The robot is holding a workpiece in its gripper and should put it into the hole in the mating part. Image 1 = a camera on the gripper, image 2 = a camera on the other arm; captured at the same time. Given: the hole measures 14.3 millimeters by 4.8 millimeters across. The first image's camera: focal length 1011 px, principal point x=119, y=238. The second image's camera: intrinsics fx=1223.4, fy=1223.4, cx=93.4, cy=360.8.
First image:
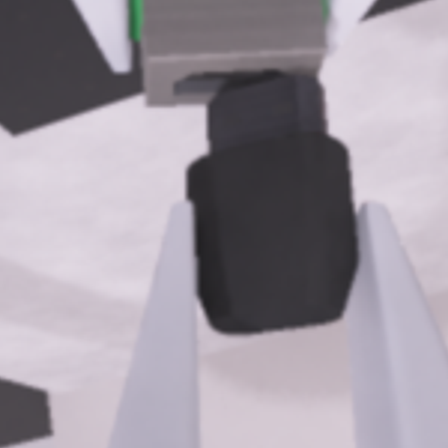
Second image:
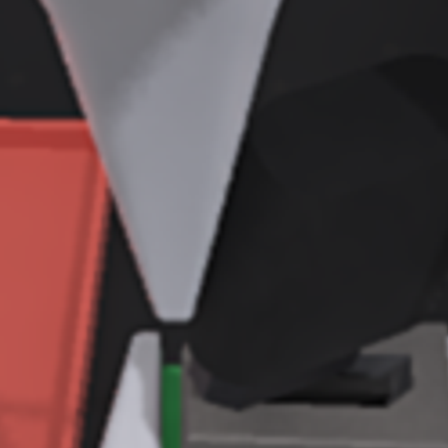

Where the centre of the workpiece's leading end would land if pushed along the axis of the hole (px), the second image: x=279, y=377
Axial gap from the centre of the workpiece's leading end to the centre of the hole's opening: 0.2 cm
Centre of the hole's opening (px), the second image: x=320, y=378
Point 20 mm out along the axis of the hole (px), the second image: x=369, y=227
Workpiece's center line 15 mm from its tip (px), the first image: x=268, y=206
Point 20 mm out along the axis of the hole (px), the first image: x=250, y=236
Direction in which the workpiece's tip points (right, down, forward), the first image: [0.00, -0.92, 0.39]
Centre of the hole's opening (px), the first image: x=233, y=81
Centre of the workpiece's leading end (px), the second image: x=281, y=367
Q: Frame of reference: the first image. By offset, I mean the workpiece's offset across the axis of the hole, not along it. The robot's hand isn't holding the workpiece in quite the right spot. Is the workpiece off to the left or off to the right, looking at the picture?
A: It's off to the right.
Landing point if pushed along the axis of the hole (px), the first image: x=260, y=80
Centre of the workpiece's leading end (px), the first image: x=261, y=91
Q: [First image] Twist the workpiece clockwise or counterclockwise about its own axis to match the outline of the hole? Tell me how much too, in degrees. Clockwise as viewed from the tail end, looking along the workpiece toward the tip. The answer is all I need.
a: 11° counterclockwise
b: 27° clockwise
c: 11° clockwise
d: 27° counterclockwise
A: b
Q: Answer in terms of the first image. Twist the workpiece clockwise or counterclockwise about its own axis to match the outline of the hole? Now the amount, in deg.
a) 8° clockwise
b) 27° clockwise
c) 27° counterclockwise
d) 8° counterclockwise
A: b
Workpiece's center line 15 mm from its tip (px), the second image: x=323, y=257
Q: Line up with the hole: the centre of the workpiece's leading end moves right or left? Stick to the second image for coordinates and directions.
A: Right
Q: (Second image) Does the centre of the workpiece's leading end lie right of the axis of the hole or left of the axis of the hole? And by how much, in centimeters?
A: 0.3 cm left
